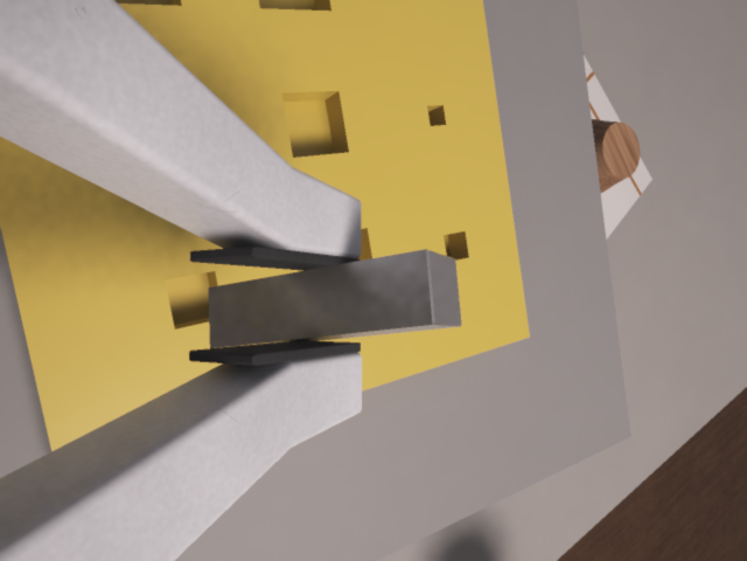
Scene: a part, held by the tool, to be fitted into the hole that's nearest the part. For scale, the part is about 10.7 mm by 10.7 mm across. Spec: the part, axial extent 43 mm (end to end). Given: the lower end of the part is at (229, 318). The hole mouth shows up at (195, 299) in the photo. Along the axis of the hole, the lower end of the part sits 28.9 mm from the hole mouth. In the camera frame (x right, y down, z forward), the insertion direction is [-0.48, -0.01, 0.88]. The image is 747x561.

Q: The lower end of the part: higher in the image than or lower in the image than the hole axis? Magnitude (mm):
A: 2.5 mm lower
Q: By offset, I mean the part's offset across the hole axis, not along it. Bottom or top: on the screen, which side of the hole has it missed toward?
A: bottom
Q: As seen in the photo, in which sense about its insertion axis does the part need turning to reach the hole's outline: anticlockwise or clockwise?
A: anticlockwise
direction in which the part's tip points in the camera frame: [-0.86, 0.13, 0.49]
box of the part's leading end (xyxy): [207, 287, 250, 348]
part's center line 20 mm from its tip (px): (318, 306)
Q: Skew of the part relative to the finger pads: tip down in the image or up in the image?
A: down
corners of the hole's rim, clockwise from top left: (164, 280), (215, 271), (224, 318), (174, 329)
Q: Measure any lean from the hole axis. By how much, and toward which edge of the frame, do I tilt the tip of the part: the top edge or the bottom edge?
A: 8° toward the top edge
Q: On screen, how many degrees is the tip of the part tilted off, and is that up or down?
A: 8°, down
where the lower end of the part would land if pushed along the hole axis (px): (196, 310)
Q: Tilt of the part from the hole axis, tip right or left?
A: left
